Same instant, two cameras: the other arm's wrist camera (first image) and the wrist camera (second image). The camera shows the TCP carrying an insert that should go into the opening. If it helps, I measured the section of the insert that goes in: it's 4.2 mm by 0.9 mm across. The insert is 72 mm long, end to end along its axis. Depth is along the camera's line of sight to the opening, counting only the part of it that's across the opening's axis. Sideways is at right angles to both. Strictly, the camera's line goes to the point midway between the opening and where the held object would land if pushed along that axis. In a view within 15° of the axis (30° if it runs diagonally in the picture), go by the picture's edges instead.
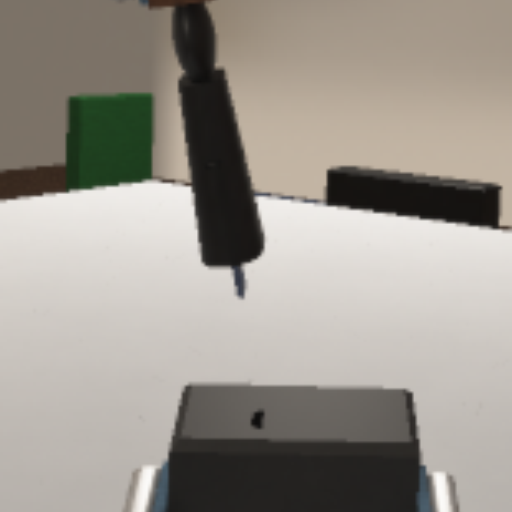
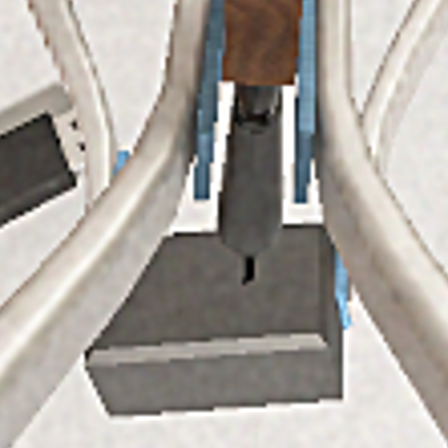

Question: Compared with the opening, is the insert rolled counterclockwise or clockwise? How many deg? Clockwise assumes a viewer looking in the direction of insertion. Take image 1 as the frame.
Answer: Hard to tell from this view: somewhere between 23° clockwise and 7° counterclockwise. A closer look or another angle would help.
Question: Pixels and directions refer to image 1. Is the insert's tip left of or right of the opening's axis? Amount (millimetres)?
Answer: Left, 2.4 mm
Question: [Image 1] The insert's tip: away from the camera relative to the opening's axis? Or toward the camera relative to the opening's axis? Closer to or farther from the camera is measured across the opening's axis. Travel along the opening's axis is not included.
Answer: Away
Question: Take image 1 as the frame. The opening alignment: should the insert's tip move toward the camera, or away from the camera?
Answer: Toward
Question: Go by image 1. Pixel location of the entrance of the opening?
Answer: [257, 419]
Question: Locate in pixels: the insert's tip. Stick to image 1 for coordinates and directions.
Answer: [241, 292]
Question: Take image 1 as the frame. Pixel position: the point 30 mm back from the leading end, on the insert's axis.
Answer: [198, 60]
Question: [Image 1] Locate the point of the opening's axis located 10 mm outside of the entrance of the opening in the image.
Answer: [259, 347]
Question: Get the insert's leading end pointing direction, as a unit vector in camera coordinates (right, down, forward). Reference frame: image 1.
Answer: [0.12, 0.94, 0.31]
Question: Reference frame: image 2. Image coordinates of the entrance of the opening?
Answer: [249, 266]
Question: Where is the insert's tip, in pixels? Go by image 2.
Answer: [248, 235]
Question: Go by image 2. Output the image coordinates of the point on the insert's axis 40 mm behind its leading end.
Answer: [261, 33]
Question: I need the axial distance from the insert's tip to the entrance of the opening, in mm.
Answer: 15.3 mm
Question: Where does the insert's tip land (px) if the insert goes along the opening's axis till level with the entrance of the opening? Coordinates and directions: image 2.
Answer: [267, 297]
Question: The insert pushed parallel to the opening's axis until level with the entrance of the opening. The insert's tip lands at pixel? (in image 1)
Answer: [238, 402]
